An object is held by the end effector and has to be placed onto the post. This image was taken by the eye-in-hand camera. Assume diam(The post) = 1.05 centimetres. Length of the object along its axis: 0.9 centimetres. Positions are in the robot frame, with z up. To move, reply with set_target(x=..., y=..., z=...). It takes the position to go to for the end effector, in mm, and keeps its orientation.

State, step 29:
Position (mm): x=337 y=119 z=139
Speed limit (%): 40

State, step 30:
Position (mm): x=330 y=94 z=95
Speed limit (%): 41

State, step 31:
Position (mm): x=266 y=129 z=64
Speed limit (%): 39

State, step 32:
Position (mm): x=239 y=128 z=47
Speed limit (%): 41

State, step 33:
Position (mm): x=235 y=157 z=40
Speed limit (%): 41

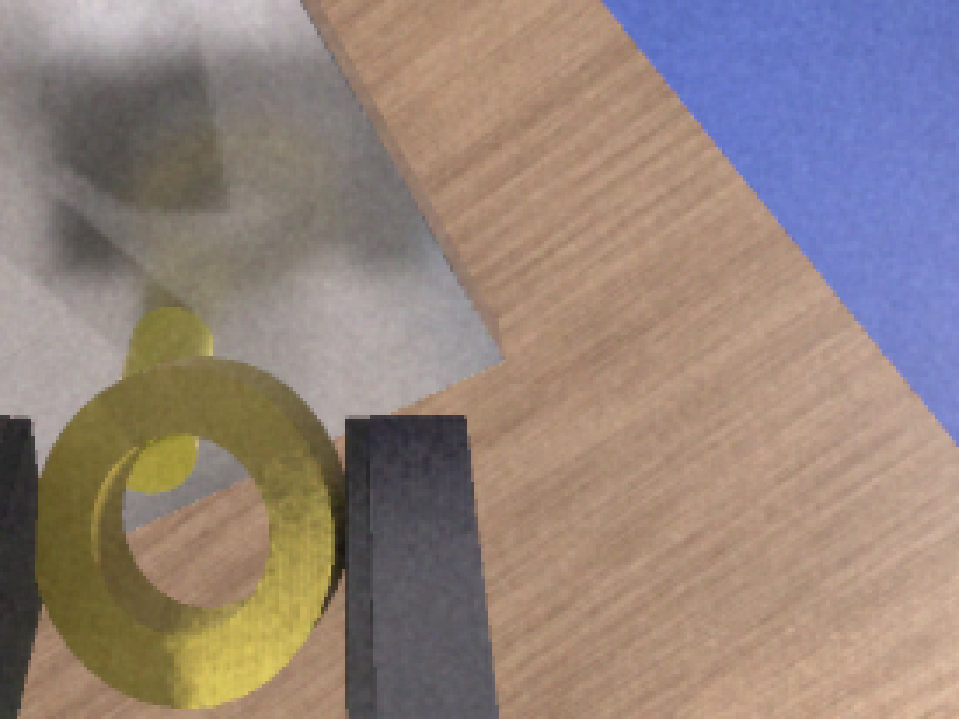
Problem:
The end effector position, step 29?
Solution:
x=337 y=119 z=139
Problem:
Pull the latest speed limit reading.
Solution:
41%
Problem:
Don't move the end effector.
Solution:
set_target(x=235, y=157, z=40)
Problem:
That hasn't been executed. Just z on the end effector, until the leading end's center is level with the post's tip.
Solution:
set_target(x=235, y=157, z=32)
